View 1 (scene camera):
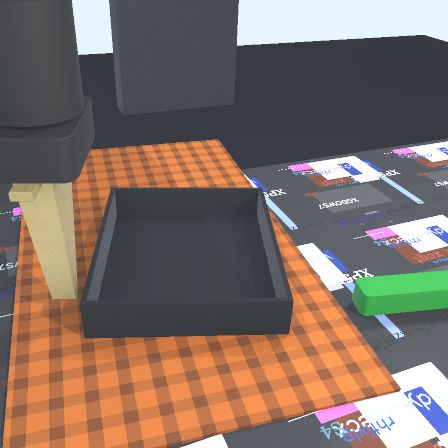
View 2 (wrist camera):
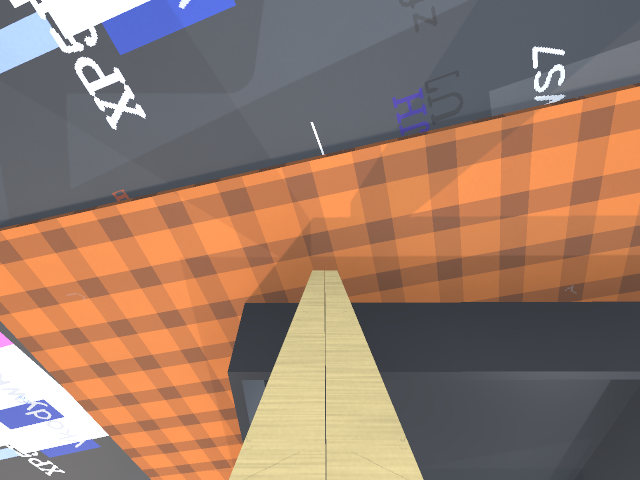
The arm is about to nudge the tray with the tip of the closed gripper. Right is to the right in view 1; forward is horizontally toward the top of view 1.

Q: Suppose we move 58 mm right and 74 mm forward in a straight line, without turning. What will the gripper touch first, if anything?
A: The tray
